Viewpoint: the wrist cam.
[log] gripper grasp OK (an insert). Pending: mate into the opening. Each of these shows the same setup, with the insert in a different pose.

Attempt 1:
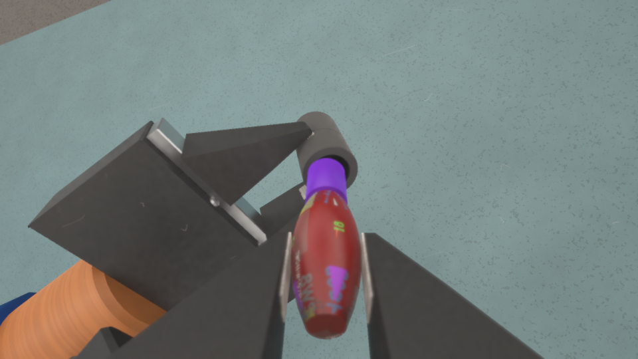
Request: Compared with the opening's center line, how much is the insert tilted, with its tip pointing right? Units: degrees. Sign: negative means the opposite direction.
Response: 10
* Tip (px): (326, 173)
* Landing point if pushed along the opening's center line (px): (325, 172)

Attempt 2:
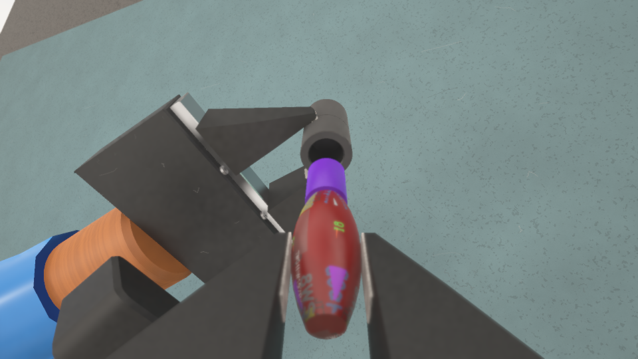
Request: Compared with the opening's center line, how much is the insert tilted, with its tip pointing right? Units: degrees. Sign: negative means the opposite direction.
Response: 0
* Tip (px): (326, 173)
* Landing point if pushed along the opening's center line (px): (326, 155)

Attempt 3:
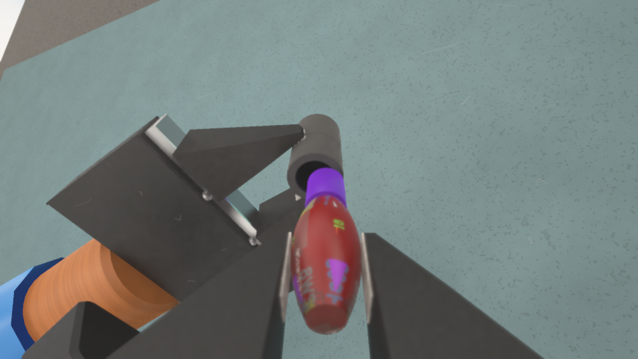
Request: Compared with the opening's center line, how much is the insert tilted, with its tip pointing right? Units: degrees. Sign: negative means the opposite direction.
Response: 0
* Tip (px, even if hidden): (325, 183)
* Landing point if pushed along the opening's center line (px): (325, 182)

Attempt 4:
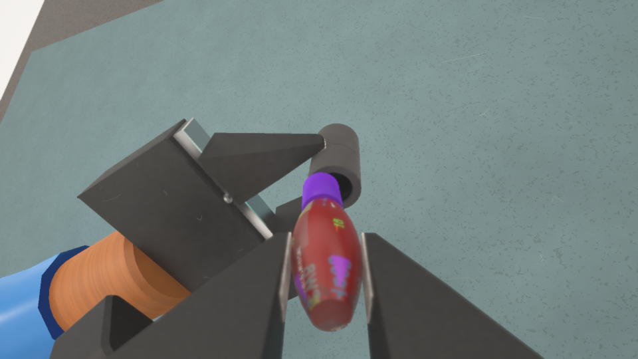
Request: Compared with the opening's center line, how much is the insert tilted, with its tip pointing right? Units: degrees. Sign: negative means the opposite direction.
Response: -5
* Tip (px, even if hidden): (320, 188)
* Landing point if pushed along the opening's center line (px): (321, 185)

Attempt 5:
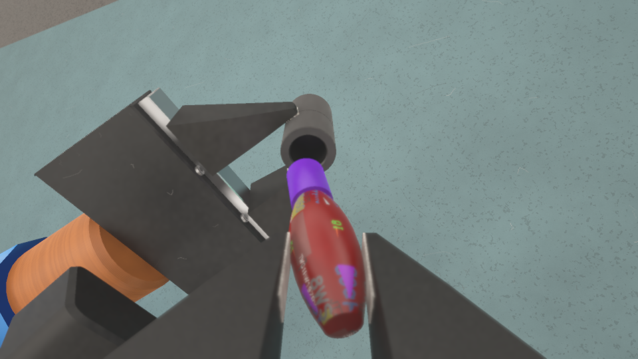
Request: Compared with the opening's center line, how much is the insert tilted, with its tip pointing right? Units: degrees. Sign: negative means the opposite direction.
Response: -9
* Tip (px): (305, 174)
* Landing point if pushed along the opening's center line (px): (305, 163)

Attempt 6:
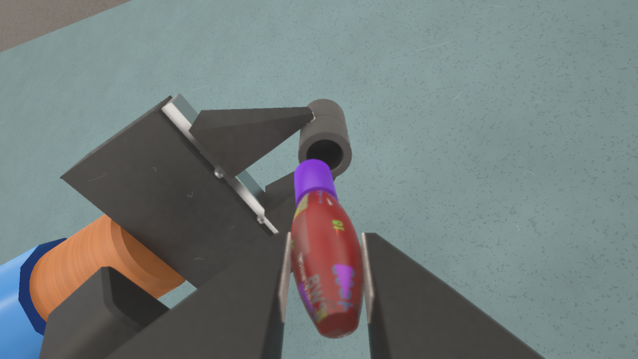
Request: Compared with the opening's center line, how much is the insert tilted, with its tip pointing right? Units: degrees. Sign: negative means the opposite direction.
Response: -5
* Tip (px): (312, 174)
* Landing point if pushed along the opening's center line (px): (312, 160)

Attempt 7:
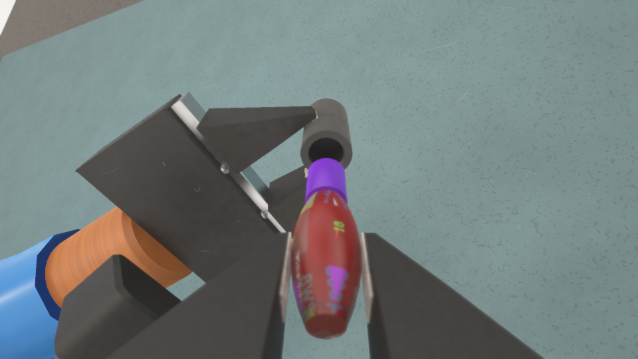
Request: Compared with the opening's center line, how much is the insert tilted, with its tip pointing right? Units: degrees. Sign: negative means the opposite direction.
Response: 0
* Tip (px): (326, 173)
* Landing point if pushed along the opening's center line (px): (326, 154)

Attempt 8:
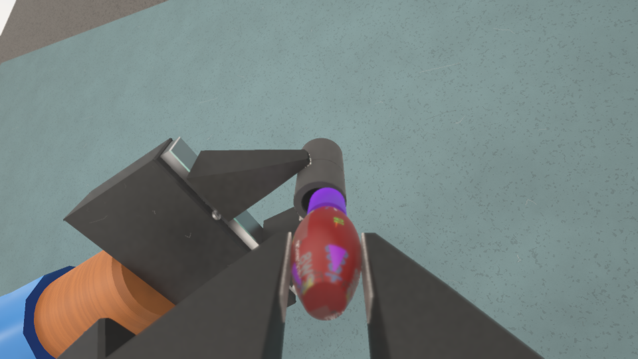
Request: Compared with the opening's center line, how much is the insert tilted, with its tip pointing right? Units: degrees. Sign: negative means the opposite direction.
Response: 1
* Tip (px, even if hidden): (327, 204)
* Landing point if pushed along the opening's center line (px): (327, 197)
